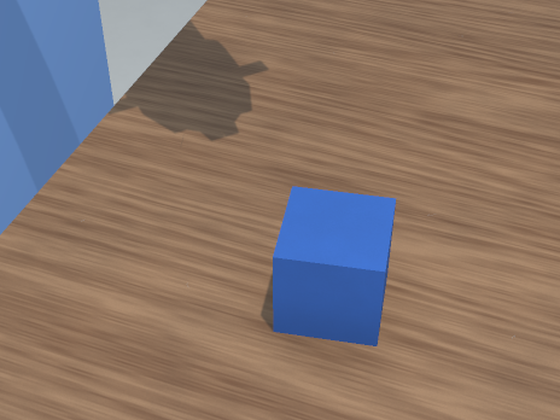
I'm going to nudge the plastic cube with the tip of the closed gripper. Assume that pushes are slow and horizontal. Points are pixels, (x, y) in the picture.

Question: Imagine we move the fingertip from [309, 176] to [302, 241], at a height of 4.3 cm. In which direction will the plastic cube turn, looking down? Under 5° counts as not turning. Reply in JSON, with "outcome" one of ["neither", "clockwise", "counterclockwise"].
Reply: {"outcome": "counterclockwise"}
